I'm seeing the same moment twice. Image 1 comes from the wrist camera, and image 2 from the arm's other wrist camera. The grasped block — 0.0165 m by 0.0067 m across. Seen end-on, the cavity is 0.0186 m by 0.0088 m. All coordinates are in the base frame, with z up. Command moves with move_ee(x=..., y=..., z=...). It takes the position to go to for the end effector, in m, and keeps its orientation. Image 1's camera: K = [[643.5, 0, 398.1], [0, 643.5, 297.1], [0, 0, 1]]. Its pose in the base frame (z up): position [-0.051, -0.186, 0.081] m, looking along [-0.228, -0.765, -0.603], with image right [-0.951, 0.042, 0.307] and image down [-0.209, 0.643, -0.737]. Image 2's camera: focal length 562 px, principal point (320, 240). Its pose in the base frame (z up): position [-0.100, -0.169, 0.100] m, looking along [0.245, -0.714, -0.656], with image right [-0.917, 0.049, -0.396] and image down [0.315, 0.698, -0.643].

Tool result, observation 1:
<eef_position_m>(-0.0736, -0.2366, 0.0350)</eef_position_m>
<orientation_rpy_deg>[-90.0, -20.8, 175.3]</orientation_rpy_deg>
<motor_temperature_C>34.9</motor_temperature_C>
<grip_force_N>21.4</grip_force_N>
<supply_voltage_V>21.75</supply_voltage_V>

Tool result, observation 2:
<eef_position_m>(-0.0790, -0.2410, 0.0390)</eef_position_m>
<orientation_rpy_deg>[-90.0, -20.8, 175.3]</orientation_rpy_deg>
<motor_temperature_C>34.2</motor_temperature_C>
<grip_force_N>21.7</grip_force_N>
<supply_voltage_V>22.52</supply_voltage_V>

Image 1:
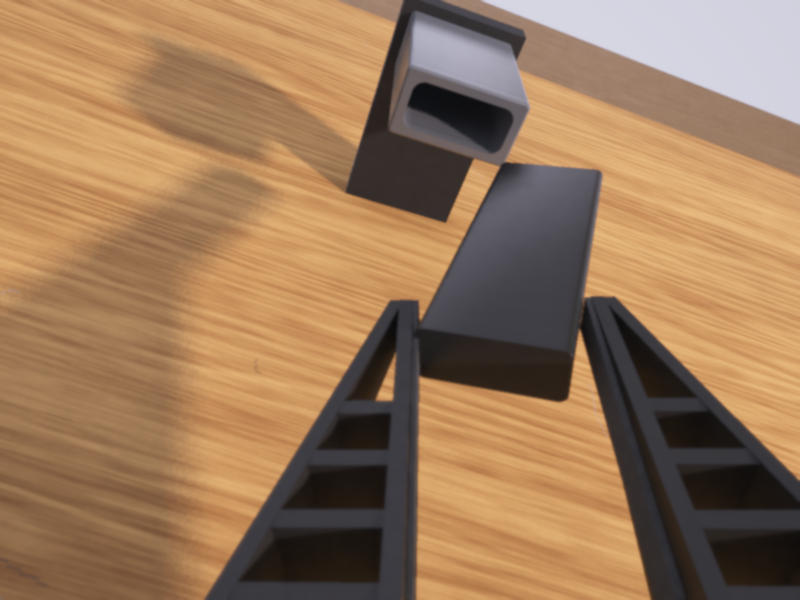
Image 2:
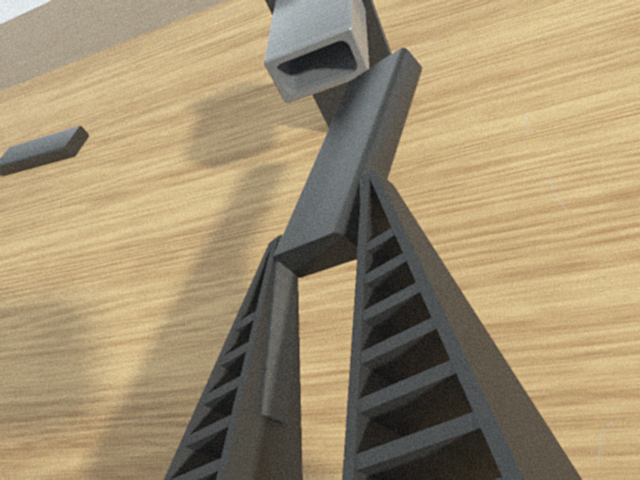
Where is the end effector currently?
(-0.0790, -0.2410, 0.0390)
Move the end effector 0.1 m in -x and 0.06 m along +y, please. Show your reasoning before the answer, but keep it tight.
Now at (-0.0790, -0.2410, 0.0390)
Move by (-0.1000, 0.0600, 0.0000)
x: -0.0790 - 0.1000 = -0.1790
y: -0.2410 + 0.0600 = -0.1810
z: 0.0390 + 0.0000 = 0.0390
=> move_ee(x=-0.1790, y=-0.1810, z=0.0390)
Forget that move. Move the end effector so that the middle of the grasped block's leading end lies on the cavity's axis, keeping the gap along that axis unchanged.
move_ee(x=-0.0633, y=-0.2423, z=0.0399)
